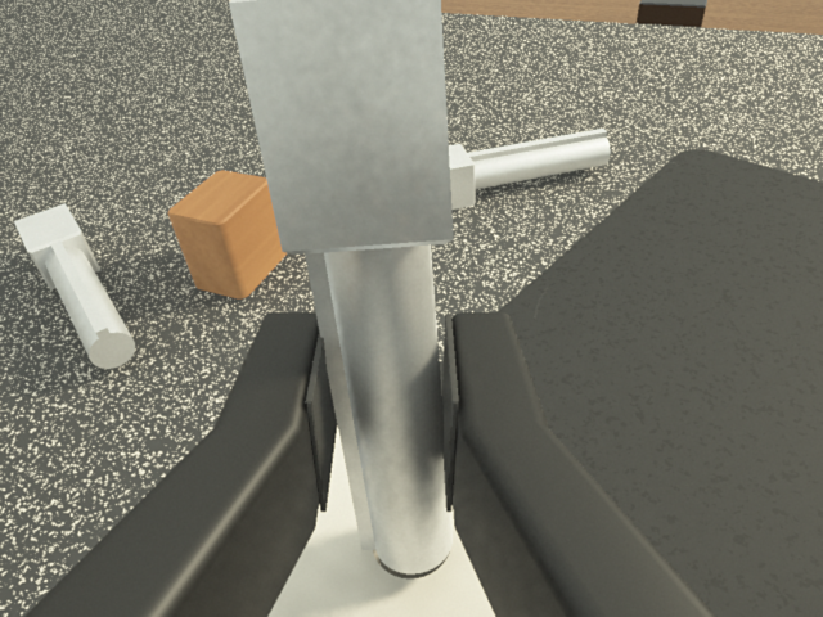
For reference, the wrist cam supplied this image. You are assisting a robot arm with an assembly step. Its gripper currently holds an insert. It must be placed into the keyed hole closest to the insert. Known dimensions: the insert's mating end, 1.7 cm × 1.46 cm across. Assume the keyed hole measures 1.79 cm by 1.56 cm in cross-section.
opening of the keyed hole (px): (411, 539)
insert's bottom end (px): (413, 539)
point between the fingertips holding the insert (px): (388, 368)
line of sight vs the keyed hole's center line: 28°
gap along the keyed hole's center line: 3.1 mm
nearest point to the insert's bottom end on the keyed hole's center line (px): (410, 530)

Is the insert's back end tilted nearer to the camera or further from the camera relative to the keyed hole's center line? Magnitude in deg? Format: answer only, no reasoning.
further, 10°

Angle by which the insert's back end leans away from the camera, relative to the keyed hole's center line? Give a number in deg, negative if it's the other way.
+10

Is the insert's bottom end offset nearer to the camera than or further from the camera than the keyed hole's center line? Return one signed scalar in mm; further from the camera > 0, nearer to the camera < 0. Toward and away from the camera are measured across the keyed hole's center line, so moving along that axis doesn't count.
-1.8

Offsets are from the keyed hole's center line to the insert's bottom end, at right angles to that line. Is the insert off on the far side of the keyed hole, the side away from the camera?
No

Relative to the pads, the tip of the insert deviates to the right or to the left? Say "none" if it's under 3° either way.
right

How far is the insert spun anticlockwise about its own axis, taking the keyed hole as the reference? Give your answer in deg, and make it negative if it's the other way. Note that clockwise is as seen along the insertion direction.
+33

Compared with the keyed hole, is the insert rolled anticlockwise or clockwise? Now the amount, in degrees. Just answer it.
anticlockwise, 33°
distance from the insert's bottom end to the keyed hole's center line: 1.8 mm
